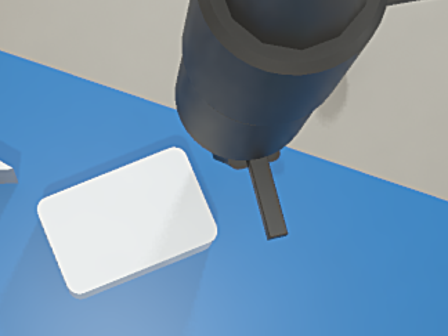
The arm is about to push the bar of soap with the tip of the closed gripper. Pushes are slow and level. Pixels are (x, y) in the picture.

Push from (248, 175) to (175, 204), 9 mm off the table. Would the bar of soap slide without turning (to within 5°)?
Yes
